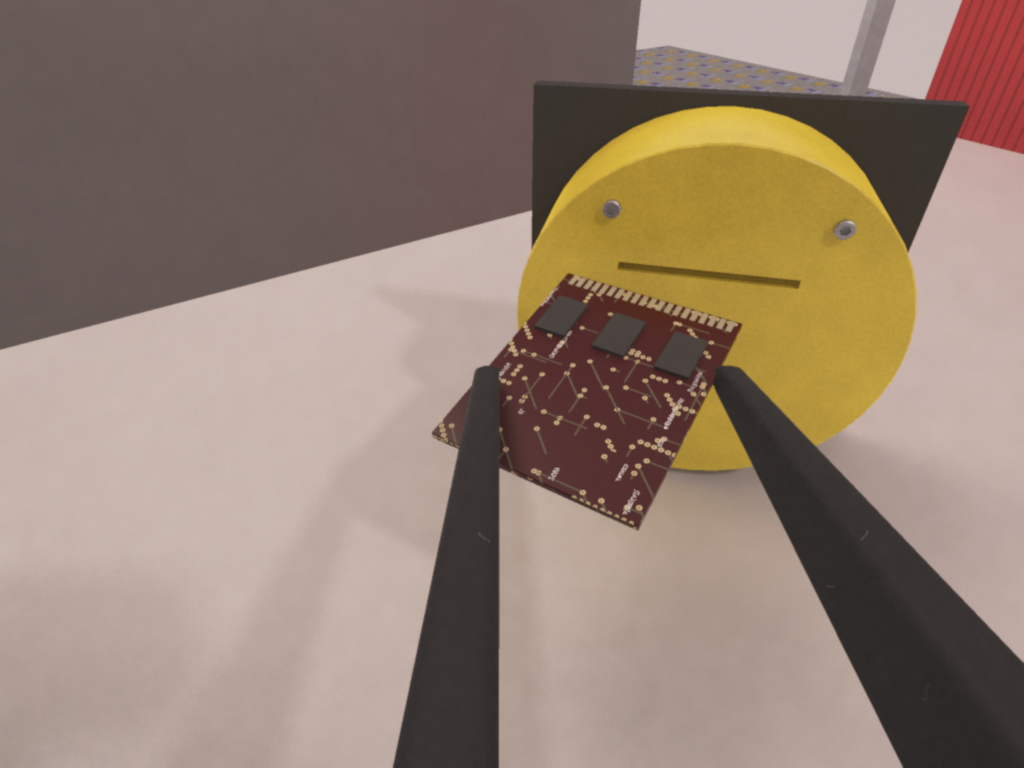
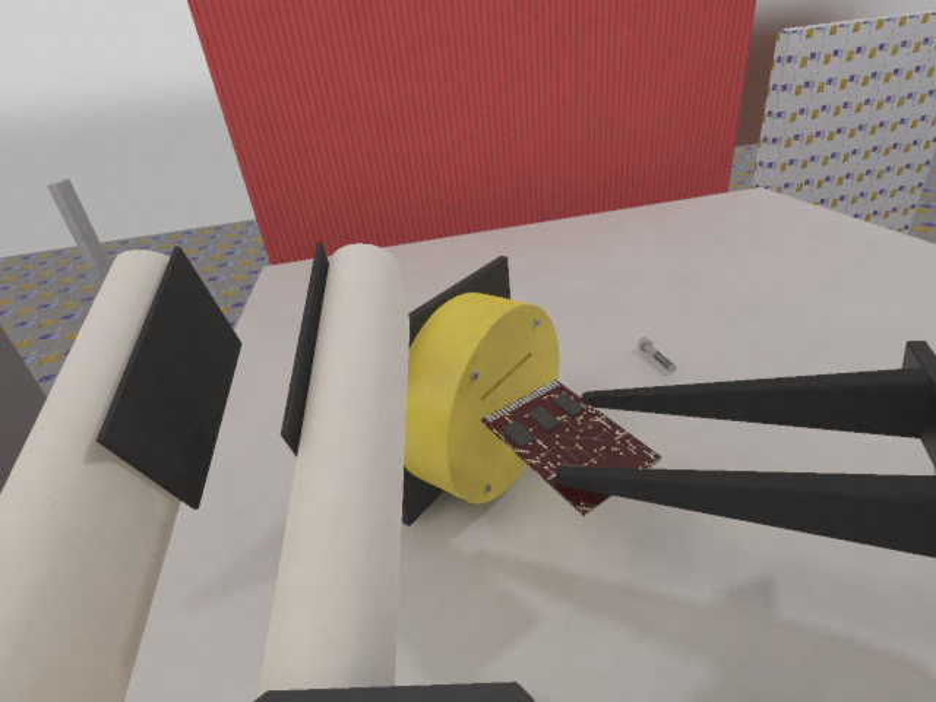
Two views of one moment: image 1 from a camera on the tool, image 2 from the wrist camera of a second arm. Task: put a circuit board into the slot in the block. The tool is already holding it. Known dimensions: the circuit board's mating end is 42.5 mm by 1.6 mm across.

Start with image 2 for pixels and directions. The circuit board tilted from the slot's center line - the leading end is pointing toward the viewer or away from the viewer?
away
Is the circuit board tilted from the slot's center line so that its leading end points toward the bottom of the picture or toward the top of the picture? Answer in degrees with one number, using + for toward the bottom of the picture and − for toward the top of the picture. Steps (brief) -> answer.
Leading end at x=519, y=399
30 mm back along its center line: x=570, y=440
If it were straight, that would be at x=584, y=420
The difference has a component of 23.2 px toward the bottom of the picture
At about 2.53 px/mm, that's 23.2 / 2.53 = 9.2 mm
Its back end leans asin(9.2 / 30) = 18° that way, so its leading end points toward the top of the picture
Final answer: -18
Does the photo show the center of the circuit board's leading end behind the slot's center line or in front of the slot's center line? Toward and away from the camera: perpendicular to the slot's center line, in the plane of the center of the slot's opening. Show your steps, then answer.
Image 2: leading end at x=519, y=399, slot at x=507, y=375
Image 1: leading end at x=650, y=299, slot at x=706, y=275
Let g be the gap along the axis, d the offset away from image 2's camera, and s the offset downward in image 2
s ≈ 8.4 mm
In image 2 it looks 7.9 mm out along the axis: 0.88 g + 0.48 d - 0.01 s = 7.9
In image 1 it looks -12.4 mm across the axis (right is positive): 0.64 d - 0.77 s = -12.4
Solving: g = 14.1 mm, d = -9.3 mm
Final answer: in front
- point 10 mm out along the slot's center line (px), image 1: x=706, y=294
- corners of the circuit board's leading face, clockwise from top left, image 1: x=569, y=272, x=741, y=322, x=740, y=328, x=569, y=278
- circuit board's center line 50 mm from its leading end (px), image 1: x=546, y=450
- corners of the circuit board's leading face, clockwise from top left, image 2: x=481, y=418, x=555, y=379, x=554, y=381, x=481, y=421
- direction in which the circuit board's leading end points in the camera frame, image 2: [-0.60, -0.48, 0.64]
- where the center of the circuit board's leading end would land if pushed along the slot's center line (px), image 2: x=492, y=390
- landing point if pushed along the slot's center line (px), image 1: x=654, y=271
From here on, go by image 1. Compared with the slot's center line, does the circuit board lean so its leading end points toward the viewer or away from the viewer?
toward
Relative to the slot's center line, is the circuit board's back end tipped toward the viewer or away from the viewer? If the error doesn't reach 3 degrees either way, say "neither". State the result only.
away
